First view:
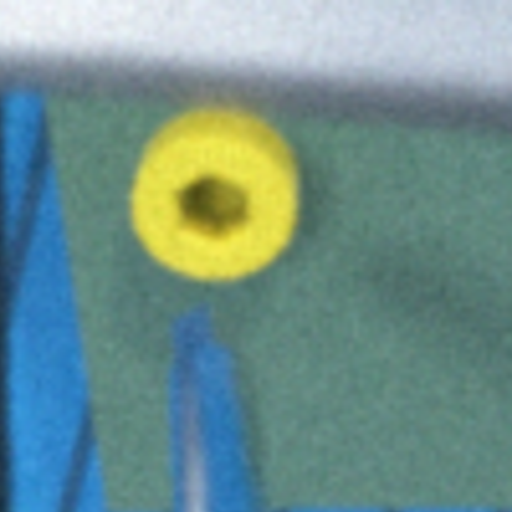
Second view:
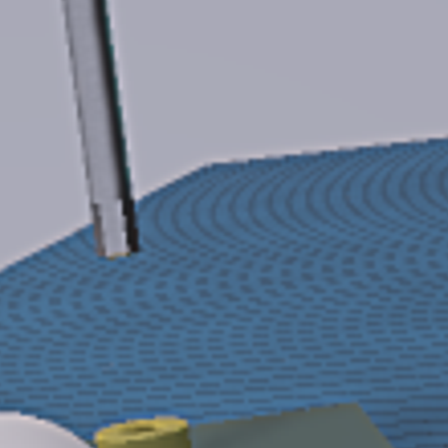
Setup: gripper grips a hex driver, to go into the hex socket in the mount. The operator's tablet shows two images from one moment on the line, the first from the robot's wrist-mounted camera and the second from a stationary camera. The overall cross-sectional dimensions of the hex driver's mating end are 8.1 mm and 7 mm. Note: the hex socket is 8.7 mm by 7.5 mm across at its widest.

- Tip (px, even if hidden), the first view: (207, 336)
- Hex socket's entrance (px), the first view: (212, 211)
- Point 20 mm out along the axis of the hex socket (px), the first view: (199, 287)
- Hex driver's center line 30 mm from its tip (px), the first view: (221, 488)
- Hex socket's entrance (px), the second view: (141, 428)
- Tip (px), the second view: (119, 256)
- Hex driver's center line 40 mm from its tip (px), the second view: (89, 33)
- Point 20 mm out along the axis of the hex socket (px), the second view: (127, 321)
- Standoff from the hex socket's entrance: 31.7 mm
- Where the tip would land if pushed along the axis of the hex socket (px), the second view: (141, 426)
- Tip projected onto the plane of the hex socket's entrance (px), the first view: (228, 210)
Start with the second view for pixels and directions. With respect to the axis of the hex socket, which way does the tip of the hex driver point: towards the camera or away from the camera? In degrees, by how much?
Towards, 6 degrees
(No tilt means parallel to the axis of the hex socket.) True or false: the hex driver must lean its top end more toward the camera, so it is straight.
True
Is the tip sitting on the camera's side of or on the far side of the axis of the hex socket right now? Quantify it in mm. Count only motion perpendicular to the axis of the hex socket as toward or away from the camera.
Far side, 1.7 mm
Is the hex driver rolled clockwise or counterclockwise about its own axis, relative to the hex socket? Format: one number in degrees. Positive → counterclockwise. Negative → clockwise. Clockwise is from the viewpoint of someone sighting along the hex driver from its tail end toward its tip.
-7
